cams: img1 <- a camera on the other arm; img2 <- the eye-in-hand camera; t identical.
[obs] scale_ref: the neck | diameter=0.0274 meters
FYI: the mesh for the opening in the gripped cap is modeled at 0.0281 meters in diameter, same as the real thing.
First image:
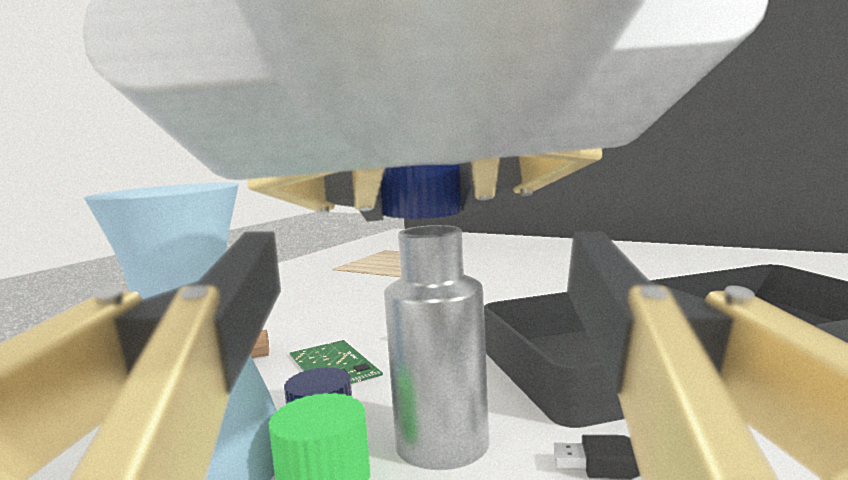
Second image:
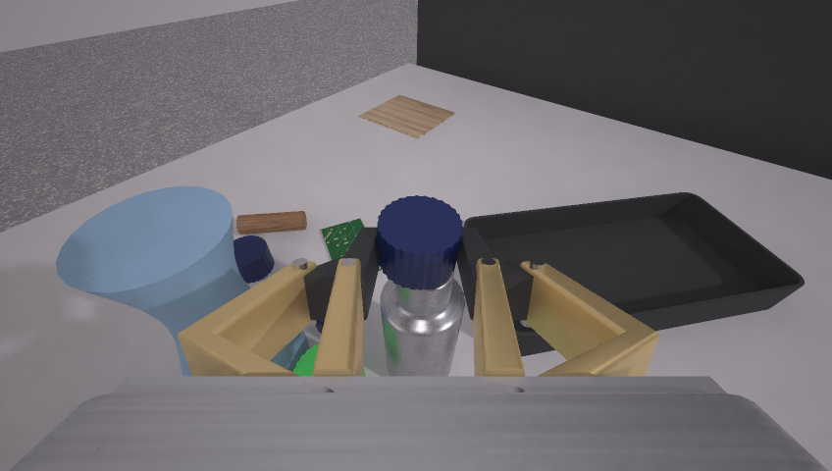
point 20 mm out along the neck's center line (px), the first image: (427, 183)
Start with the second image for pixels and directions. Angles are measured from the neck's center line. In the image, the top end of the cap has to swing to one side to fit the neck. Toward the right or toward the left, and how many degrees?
Toward the left, 2°
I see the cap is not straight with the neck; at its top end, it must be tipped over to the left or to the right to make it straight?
It must be tipped to the left.
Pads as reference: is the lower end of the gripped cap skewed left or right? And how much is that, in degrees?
left, 3 deg
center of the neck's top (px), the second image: (424, 266)
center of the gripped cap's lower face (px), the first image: (421, 212)
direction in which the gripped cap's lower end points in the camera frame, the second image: [-0.05, 0.71, 0.70]
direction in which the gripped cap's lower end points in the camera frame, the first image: [0.03, 0.98, 0.19]
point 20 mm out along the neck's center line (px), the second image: (426, 235)
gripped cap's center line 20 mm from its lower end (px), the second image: (420, 224)
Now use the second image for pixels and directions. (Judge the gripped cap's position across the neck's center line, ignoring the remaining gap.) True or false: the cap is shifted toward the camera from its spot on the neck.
True
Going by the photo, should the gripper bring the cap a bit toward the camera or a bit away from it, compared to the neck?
A bit away from the camera, 2.6 mm.
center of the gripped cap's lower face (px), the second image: (417, 258)
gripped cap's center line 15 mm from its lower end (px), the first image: (420, 176)
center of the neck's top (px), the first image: (429, 230)
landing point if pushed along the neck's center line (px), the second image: (417, 270)
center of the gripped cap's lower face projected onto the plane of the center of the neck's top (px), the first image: (422, 232)
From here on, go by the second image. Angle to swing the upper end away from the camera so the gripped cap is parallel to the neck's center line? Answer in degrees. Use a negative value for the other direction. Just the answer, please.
0
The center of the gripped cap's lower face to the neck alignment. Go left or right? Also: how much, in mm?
right, 3.2 mm
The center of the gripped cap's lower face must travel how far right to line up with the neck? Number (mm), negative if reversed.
+3.2
